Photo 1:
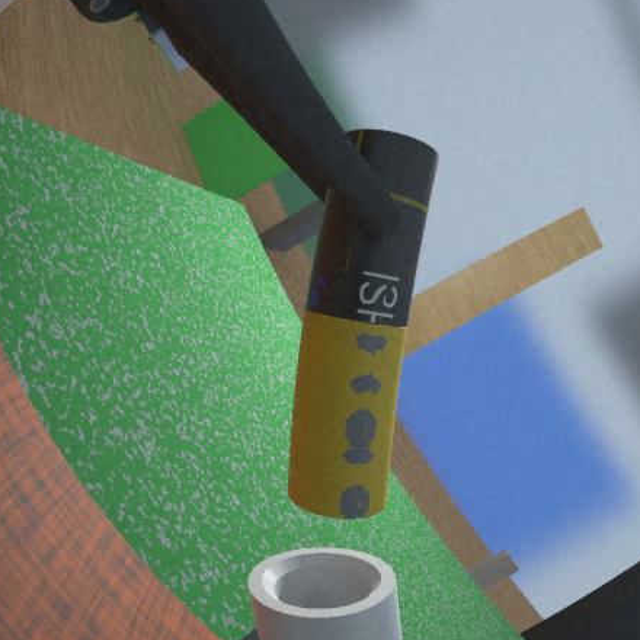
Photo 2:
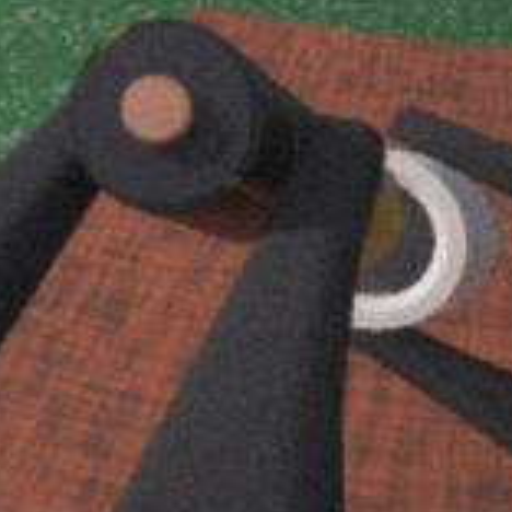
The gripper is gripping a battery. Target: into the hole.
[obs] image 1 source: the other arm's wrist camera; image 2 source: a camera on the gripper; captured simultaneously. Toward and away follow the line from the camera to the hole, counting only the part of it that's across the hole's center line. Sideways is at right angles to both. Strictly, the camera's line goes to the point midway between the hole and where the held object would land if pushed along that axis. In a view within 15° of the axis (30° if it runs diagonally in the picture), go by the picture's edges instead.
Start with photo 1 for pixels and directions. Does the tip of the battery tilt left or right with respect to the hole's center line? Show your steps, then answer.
Tip at (336, 499)
50 mm back along its center line: (390, 146)
If it were straight, that would be at (349, 145)
The difference has a component of 40.1 px right
At about 6.9 px/mm, that's 40.1 / 6.9 = 5.8 mm
Its back end leans asin(5.8 / 50) = 7° that way, so its tip points left
Answer: left
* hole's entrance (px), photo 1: (321, 578)
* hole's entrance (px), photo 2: (367, 237)
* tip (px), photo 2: (338, 208)
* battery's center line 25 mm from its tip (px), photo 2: (268, 173)
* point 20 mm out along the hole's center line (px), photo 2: (312, 240)
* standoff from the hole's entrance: 12.8 mm
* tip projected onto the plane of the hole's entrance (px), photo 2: (371, 209)
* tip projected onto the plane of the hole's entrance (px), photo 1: (344, 578)
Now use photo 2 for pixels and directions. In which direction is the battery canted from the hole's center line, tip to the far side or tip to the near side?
far side
